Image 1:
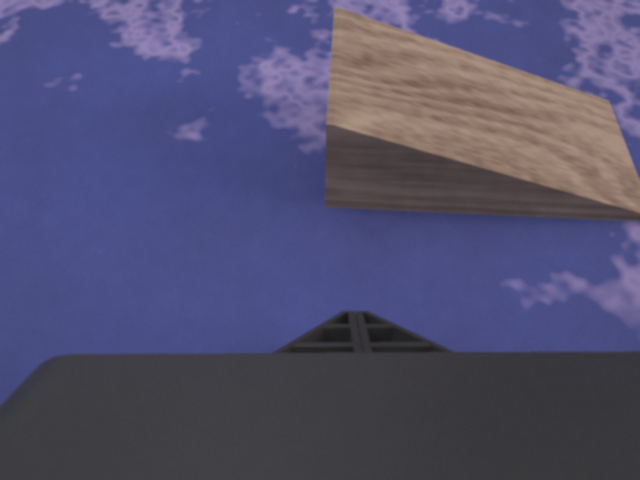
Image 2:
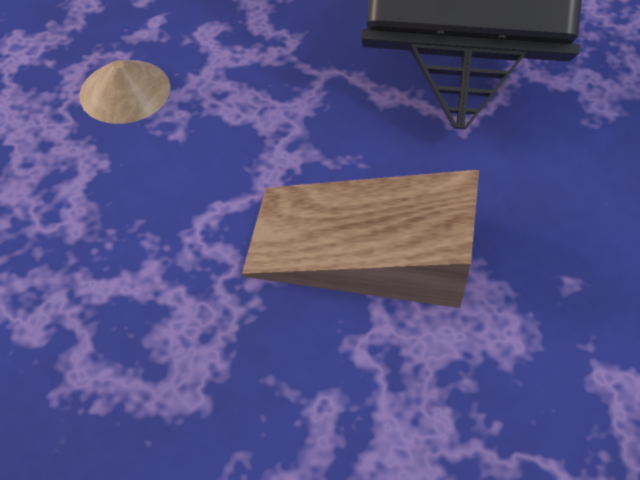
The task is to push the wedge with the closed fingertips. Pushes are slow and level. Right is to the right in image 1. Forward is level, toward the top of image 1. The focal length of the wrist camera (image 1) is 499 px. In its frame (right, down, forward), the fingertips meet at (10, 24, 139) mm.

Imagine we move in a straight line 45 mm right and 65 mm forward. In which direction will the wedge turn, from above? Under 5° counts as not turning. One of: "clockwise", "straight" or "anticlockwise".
anticlockwise

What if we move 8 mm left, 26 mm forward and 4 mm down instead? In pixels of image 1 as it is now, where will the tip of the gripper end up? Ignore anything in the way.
(325, 253)
